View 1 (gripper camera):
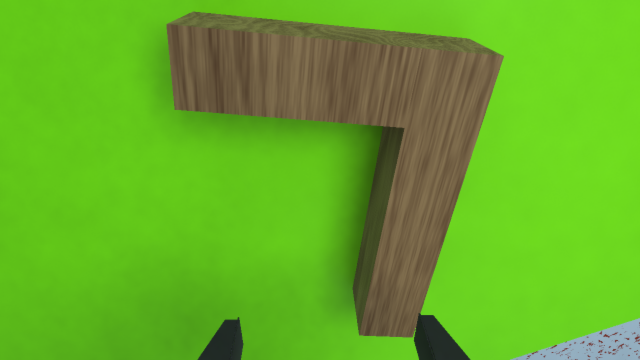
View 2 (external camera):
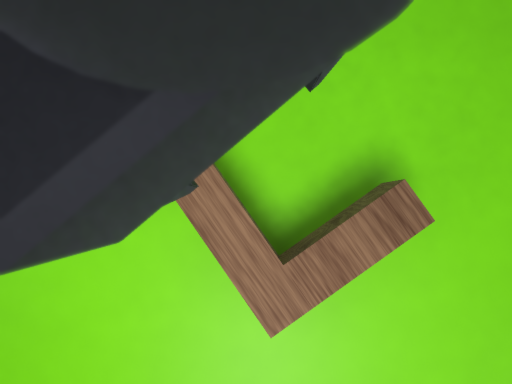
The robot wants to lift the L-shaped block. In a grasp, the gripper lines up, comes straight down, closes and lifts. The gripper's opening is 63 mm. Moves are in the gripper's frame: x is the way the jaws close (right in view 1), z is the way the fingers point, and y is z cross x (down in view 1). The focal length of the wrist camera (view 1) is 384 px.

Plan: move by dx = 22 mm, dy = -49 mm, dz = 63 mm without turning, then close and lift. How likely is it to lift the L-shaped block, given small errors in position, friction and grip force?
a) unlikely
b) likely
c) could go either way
c
